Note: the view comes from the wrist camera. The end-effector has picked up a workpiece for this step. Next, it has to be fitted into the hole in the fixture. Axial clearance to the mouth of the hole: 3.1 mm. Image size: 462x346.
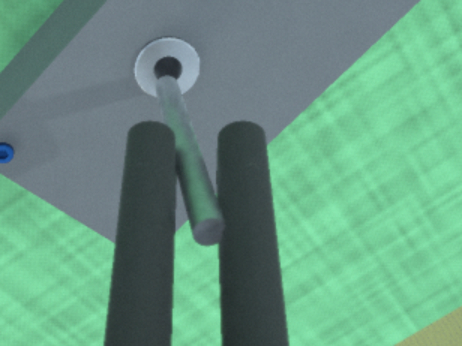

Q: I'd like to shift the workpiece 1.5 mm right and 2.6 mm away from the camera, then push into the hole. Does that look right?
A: Not yet. That move goes the wrong way. Move the workpiece 1.5 mm right and 2.6 mm towards the camera. Then slide it straight in.
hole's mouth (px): (168, 69)
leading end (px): (166, 86)
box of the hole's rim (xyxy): [153, 56, 182, 82]
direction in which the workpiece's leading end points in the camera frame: [-0.17, -0.47, 0.87]
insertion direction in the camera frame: [-0.17, -0.47, 0.87]
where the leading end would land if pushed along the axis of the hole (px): (165, 81)
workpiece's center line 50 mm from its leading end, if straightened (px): (205, 218)
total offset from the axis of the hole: 2.9 mm
